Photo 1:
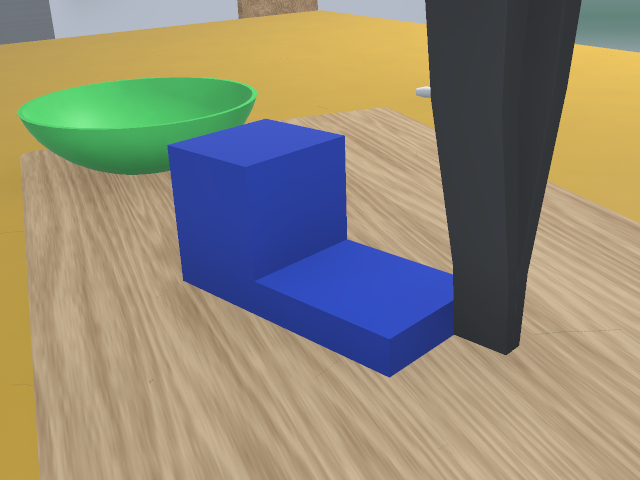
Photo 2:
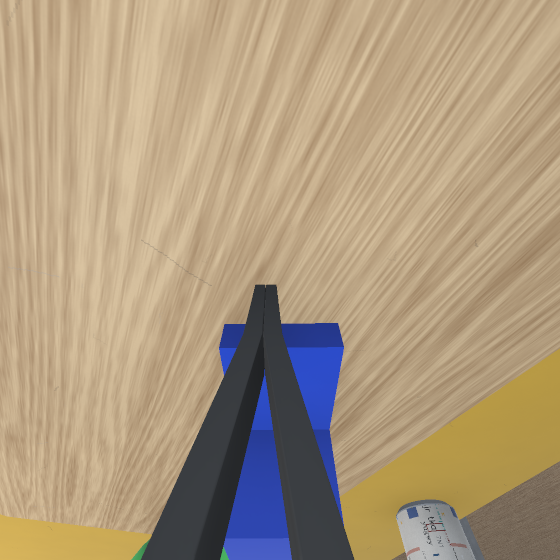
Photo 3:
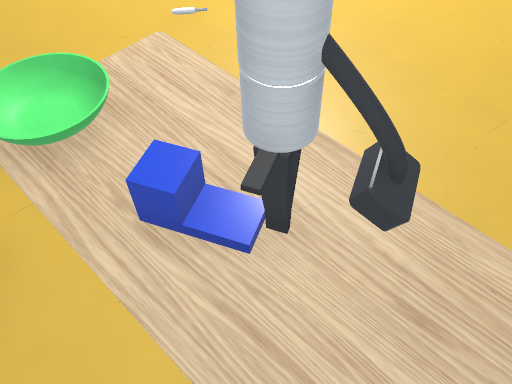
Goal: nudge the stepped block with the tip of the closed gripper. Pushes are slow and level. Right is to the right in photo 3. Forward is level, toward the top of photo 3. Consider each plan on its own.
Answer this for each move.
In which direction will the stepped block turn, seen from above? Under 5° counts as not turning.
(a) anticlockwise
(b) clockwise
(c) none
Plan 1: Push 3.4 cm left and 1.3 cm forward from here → c
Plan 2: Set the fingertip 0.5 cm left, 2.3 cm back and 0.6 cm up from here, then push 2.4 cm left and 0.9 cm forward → c
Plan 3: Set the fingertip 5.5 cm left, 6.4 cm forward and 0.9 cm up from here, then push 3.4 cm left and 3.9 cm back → c
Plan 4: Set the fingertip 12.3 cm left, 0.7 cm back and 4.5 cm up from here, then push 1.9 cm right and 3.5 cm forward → b
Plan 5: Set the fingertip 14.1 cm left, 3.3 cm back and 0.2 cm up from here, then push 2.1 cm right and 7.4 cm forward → b
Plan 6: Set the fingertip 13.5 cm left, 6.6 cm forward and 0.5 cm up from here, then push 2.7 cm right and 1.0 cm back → b
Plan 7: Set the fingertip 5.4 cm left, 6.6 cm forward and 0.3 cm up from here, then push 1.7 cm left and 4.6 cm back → b
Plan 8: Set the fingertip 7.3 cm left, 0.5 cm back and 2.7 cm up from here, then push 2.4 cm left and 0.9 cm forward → b
